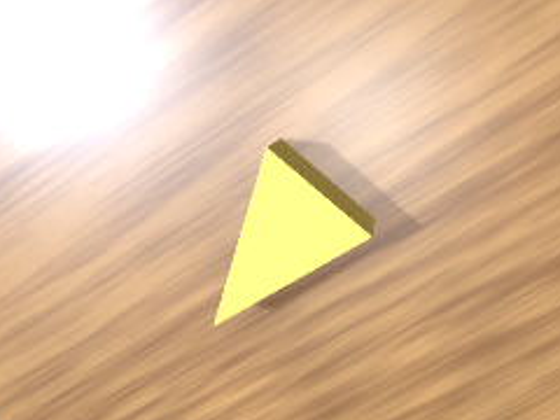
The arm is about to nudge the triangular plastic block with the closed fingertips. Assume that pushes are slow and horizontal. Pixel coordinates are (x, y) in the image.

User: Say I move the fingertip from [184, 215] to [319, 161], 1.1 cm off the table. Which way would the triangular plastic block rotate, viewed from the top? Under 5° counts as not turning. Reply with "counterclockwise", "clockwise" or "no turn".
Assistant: clockwise
